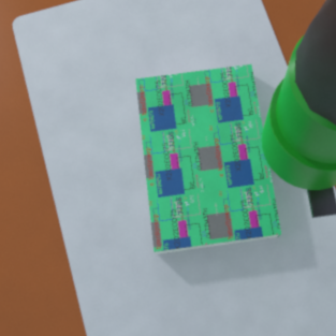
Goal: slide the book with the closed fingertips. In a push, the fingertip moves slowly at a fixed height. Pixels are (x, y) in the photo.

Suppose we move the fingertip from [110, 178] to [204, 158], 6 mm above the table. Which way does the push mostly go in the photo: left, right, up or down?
right

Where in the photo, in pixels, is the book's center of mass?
[205, 156]

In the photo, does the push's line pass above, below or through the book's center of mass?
Through it

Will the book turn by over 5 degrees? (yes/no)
no
